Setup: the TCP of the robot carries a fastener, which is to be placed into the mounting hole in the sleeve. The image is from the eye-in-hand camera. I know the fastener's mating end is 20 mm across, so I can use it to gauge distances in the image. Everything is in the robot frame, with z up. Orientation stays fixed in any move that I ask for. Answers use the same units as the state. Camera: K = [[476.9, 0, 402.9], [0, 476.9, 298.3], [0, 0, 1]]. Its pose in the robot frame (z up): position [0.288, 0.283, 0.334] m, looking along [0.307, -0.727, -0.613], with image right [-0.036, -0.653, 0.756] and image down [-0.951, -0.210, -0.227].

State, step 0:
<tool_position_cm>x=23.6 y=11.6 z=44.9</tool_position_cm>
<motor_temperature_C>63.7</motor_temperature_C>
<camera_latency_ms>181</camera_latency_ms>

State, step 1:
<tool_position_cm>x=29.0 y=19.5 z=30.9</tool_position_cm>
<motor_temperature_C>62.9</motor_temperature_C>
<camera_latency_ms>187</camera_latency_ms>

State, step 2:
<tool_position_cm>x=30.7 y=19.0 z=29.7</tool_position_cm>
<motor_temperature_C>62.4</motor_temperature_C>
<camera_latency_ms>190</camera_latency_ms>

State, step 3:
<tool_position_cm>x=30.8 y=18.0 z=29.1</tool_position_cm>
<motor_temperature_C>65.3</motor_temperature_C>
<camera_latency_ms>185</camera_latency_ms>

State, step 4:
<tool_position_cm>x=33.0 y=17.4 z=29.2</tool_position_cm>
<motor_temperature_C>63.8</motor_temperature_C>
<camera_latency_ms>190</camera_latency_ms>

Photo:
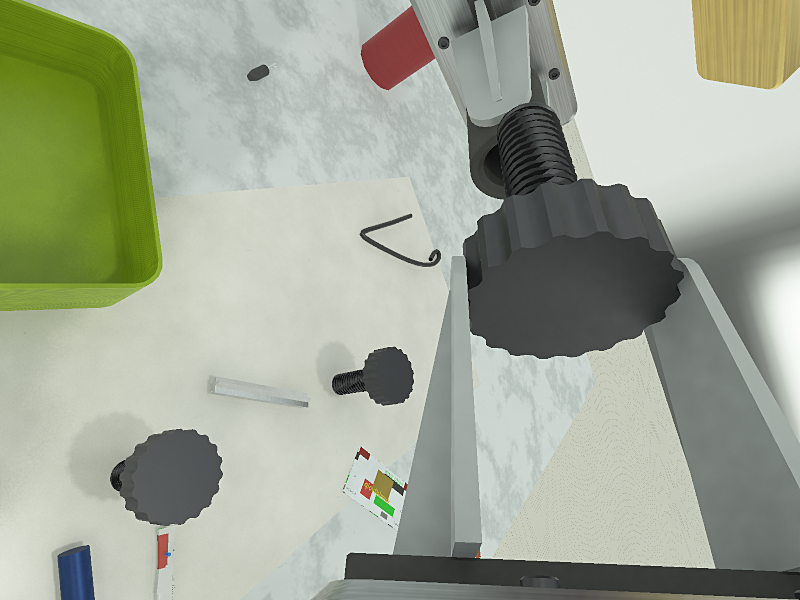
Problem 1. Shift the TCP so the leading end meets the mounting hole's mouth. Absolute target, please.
x=32.6 y=16.4 z=28.1
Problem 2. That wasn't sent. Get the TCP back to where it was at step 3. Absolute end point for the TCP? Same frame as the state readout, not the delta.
x=30.8 y=18.0 z=29.1
